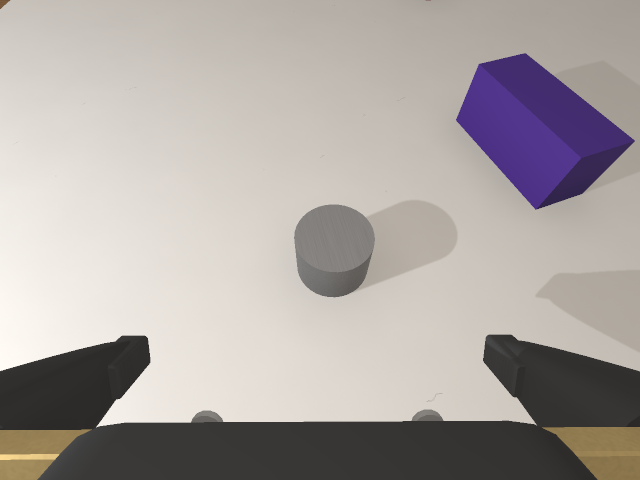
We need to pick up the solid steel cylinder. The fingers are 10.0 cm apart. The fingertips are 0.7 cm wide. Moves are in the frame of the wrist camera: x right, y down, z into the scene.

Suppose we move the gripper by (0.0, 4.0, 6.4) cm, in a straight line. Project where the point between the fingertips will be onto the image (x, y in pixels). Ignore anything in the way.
(317, 390)

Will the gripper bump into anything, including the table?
No

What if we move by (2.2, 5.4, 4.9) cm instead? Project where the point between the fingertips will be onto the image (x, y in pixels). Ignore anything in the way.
(367, 436)

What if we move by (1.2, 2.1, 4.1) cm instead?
(345, 368)

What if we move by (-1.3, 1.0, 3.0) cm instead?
(284, 348)

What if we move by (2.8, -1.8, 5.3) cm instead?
(379, 272)

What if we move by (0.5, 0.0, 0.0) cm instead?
(332, 348)

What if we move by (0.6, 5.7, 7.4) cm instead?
(330, 413)

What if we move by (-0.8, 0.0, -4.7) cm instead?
(269, 438)

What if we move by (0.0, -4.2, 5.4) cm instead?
(317, 219)
